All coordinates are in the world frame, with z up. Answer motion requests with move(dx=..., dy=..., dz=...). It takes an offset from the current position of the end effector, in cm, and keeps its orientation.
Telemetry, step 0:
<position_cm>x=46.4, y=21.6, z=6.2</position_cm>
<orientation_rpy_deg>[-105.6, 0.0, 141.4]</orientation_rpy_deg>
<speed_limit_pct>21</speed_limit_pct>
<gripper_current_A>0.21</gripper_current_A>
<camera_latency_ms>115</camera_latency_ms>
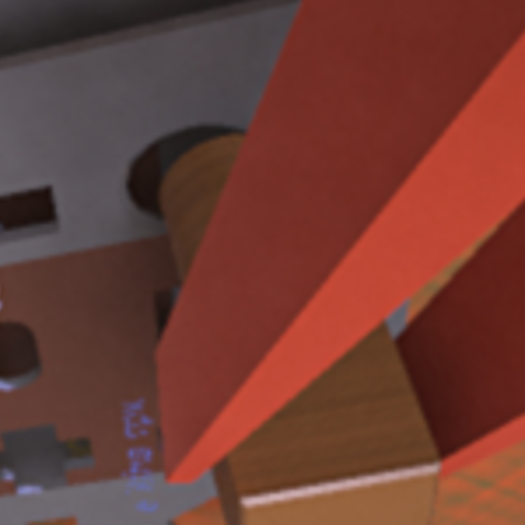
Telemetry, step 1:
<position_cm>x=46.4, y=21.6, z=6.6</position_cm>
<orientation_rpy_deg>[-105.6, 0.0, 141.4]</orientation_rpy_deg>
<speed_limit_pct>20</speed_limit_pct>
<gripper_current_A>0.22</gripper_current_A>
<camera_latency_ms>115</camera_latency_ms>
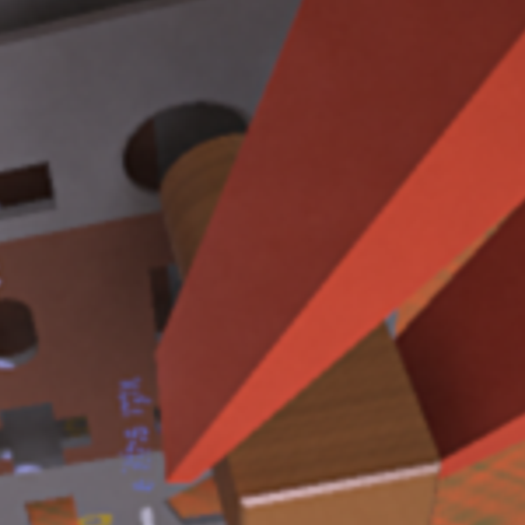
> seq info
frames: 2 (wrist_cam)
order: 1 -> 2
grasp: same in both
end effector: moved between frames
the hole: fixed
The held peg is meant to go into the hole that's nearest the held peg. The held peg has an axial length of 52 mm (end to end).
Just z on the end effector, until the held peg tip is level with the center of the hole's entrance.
move(dx=0.0, dy=0.0, dz=-0.7)

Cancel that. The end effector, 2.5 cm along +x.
move(dx=2.5, dy=0.0, dz=0.0)

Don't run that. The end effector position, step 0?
x=46.4, y=21.6, z=6.2
